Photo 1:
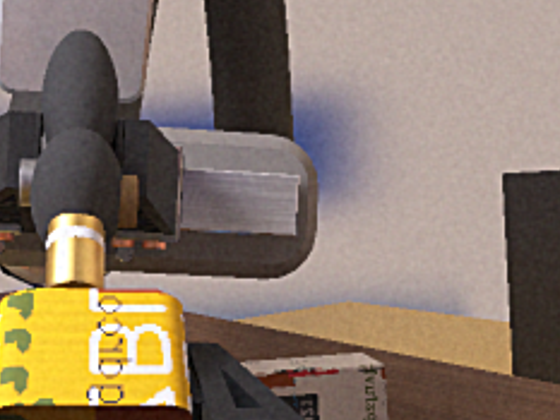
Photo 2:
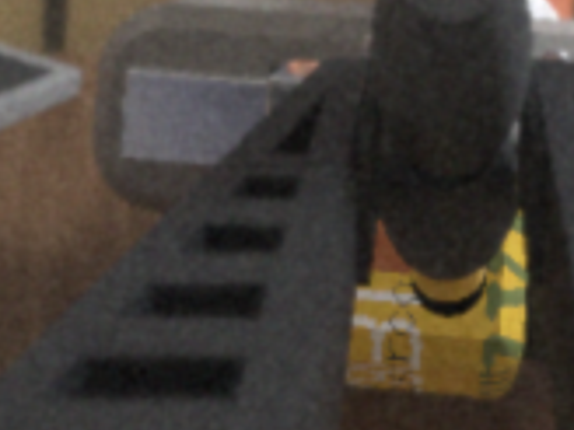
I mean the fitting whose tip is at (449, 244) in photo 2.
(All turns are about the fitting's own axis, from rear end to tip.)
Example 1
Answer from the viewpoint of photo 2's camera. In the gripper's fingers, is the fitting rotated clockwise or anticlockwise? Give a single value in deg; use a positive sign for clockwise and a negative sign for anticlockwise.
3.4
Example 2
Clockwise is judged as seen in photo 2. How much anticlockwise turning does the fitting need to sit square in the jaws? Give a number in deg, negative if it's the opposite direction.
3.4
